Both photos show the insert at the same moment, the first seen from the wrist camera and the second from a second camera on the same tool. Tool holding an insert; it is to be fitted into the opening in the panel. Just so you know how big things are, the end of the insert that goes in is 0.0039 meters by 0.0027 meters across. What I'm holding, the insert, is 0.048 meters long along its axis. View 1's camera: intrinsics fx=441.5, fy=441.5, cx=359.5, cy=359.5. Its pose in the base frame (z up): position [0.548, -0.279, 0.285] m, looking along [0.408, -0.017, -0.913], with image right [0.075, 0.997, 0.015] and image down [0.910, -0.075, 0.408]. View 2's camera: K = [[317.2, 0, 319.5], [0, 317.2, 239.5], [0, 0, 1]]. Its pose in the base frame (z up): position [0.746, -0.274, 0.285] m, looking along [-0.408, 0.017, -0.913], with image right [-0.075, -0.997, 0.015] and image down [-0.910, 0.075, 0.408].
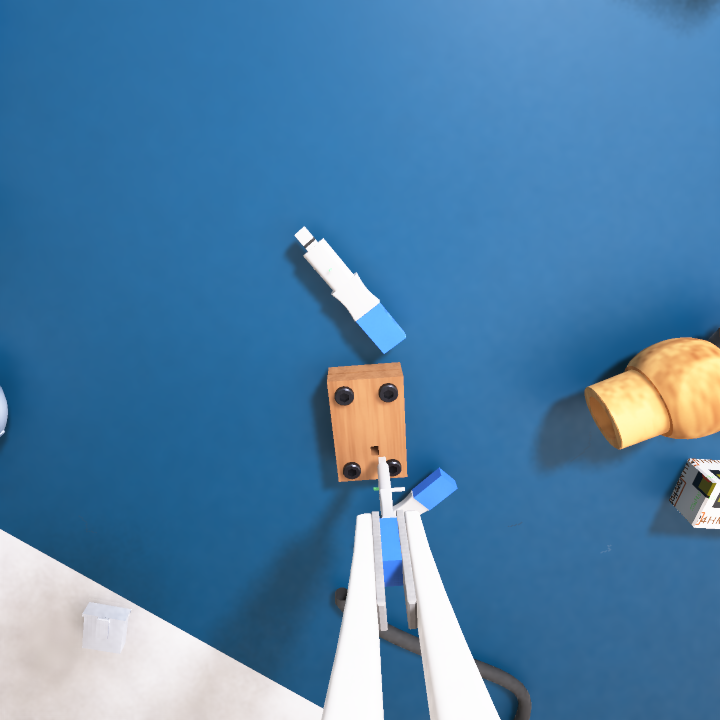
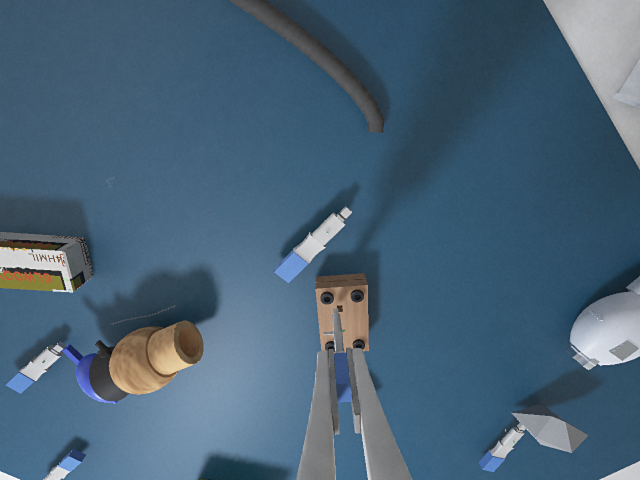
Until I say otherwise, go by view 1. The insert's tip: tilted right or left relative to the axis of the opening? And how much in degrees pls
0°
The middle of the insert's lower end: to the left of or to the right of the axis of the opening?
right
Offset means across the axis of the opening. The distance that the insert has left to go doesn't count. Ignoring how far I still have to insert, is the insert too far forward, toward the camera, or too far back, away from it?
It's too far back.
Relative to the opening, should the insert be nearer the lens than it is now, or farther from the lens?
Nearer
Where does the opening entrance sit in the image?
(374, 450)
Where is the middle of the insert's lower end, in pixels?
(382, 461)
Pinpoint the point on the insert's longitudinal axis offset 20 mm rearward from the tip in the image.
(385, 499)
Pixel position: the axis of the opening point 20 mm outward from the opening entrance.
(377, 487)
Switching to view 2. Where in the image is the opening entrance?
(339, 308)
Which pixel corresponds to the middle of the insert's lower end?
(335, 311)
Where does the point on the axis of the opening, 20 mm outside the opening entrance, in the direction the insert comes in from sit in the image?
(343, 334)
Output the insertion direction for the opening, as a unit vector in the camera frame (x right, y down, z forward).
[-0.02, -0.41, 0.91]
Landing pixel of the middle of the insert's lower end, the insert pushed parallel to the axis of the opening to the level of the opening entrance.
(335, 306)
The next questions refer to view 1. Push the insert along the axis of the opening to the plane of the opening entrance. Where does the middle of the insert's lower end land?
(381, 454)
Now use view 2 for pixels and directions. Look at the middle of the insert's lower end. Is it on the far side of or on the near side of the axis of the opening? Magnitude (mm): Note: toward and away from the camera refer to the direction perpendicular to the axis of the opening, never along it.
2 mm to the near side
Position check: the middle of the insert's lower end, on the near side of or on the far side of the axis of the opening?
near side
